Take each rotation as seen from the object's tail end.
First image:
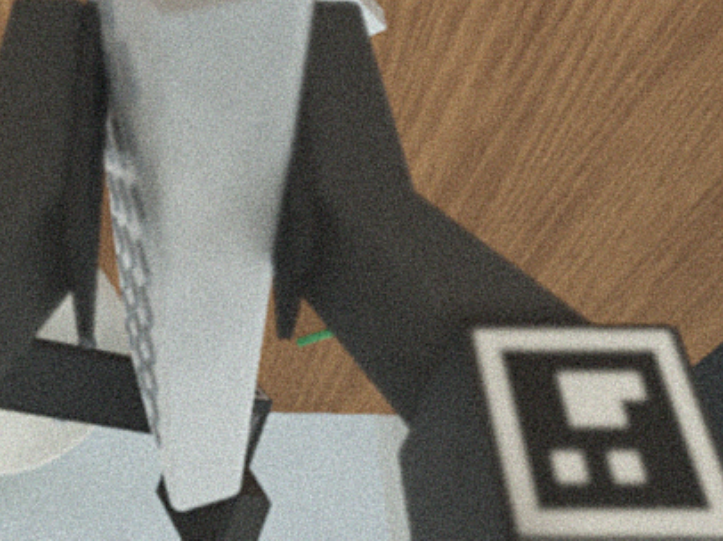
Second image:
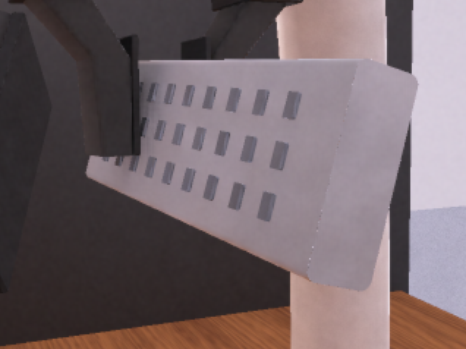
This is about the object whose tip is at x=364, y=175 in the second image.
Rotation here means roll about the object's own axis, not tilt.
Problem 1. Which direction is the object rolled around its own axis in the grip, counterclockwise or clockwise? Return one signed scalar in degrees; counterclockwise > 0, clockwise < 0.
15.8
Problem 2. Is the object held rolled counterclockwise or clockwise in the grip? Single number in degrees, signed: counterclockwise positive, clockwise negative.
15.8
